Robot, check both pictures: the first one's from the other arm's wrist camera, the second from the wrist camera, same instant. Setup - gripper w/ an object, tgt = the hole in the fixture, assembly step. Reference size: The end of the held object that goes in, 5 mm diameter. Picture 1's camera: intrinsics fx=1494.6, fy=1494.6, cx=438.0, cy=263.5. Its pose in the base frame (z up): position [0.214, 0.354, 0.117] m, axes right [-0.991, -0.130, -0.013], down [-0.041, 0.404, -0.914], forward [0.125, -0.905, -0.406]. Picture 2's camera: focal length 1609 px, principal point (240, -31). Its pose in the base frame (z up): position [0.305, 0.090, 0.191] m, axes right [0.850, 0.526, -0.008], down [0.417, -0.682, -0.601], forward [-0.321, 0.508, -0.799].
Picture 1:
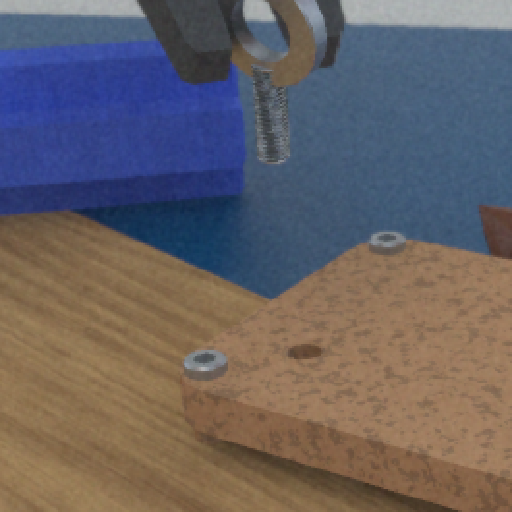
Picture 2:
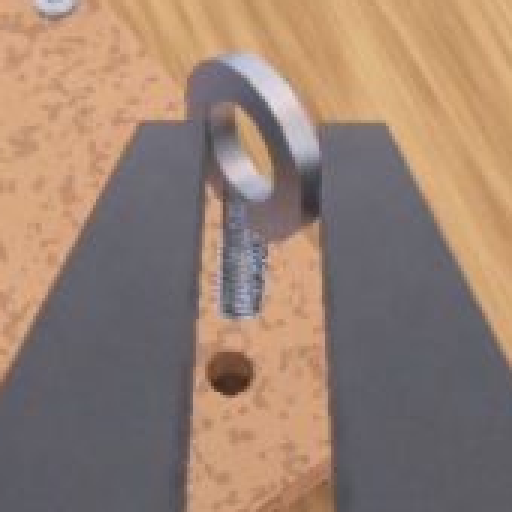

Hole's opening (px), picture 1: (303, 350)
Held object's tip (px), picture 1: (273, 155)
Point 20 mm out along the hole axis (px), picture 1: (297, 230)
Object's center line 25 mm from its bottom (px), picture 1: (265, 7)
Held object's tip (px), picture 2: (237, 303)
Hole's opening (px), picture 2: (229, 371)
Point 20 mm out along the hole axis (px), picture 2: (227, 297)
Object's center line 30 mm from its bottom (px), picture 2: (259, 81)
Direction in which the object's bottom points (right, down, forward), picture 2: [-0.07, 0.79, 0.61]
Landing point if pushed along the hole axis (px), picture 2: (240, 416)
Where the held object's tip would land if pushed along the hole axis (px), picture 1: (284, 337)
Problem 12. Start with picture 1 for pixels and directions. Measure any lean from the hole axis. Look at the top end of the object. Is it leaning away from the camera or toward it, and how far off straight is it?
Toward the camera, 16 degrees
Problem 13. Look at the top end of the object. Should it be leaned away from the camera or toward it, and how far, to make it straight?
Away from the camera, 16 degrees
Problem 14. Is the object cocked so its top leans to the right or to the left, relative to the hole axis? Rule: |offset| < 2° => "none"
none
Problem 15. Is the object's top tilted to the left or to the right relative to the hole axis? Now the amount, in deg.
0°
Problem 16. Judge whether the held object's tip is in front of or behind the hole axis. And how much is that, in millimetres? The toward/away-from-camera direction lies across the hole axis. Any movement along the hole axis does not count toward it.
Behind, 5 mm
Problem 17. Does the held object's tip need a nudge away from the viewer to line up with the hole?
No
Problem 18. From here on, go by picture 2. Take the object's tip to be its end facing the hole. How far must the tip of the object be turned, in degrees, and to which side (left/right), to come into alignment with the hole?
5 degrees, right
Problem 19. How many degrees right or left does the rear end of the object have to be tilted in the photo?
5° left.
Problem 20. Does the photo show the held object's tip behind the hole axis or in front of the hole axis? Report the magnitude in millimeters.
In front, 6 mm
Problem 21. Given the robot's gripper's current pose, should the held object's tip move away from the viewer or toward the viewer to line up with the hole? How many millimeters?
Away, 6 mm
